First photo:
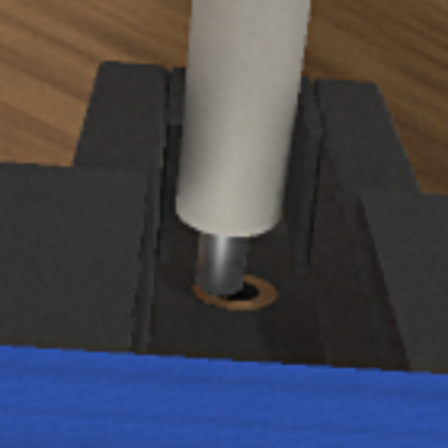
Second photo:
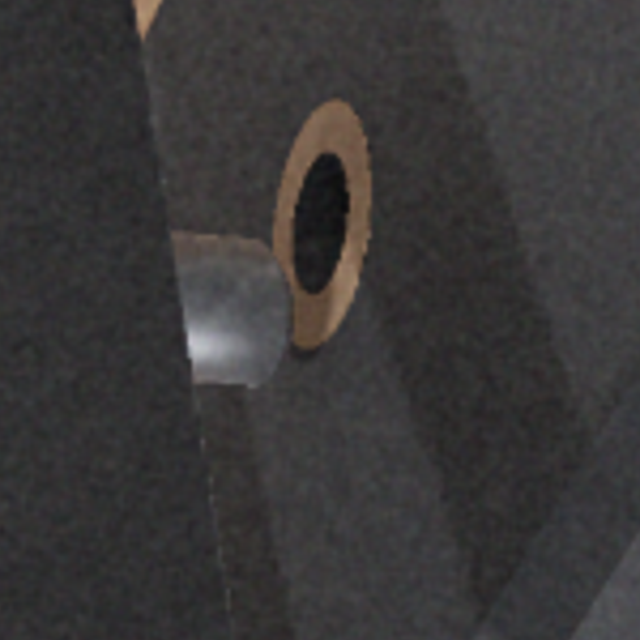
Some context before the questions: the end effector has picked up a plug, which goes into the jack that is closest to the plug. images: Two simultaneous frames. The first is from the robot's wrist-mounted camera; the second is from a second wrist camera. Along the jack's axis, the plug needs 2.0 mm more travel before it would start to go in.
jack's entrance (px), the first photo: [235, 291]
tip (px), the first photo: [218, 286]
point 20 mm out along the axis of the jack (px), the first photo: [250, 130]
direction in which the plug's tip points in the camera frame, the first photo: [-0.12, 0.87, 0.48]
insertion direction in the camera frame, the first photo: [-0.10, 0.95, 0.31]
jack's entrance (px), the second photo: [320, 222]
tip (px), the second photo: [270, 312]
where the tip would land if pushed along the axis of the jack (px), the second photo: [318, 324]
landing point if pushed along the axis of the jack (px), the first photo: [217, 302]
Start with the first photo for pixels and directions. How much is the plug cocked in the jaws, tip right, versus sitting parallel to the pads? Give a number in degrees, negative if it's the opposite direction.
-1
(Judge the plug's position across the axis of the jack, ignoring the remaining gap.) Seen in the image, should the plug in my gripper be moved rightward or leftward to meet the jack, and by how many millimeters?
Rightward, 1.9 mm
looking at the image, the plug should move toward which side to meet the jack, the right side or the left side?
the right side
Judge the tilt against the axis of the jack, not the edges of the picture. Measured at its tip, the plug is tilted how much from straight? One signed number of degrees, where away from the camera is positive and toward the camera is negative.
+11°
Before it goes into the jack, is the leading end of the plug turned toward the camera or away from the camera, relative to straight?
away
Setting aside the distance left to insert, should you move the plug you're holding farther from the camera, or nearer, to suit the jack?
Farther
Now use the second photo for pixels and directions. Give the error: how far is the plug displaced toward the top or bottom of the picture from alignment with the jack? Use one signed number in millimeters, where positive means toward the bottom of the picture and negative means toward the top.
+3.9 mm
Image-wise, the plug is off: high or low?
Low
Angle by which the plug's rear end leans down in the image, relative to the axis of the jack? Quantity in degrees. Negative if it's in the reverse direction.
7
